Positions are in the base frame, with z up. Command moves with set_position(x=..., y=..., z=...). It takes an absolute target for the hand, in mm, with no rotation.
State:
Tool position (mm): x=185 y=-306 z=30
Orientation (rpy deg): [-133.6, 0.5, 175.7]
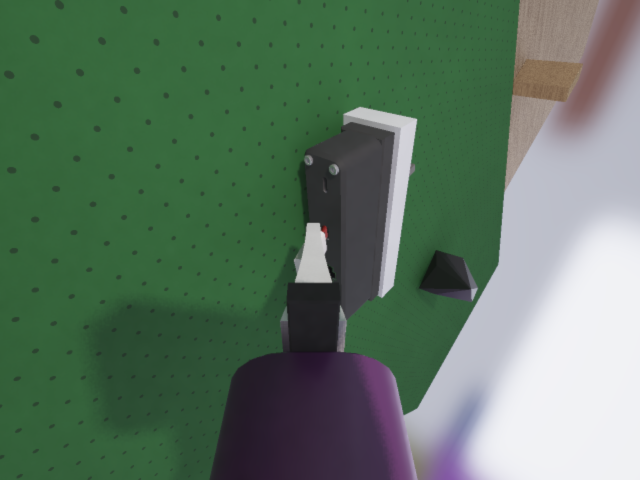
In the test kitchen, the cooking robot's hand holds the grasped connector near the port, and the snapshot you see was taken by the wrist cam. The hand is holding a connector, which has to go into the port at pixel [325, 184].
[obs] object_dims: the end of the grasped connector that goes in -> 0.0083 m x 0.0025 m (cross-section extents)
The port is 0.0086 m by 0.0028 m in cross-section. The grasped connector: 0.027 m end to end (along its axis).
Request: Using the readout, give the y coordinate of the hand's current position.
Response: -306 mm

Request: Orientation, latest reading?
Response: [-133.6, 0.5, 175.7]
